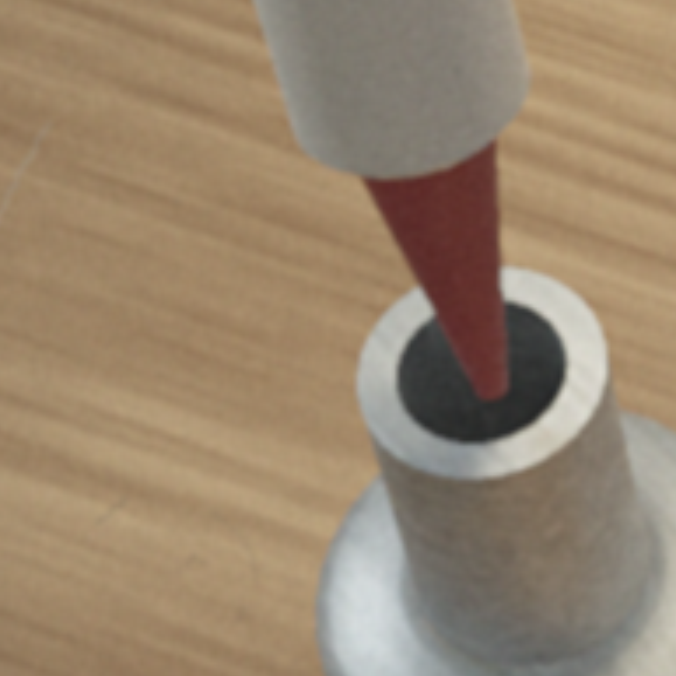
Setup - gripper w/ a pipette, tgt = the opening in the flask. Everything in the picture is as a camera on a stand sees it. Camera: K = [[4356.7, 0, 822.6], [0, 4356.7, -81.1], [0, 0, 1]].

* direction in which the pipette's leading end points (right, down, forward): [0.16, 0.79, 0.59]
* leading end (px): [492, 388]
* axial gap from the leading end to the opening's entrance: 3.0 mm
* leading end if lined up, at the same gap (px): [474, 340]

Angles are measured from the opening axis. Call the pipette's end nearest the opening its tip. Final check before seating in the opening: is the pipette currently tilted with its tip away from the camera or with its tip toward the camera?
It is tilted with its tip 15° toward the camera.
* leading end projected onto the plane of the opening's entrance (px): [500, 418]
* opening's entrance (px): [481, 370]

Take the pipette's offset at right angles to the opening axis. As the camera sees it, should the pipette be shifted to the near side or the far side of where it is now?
the far side
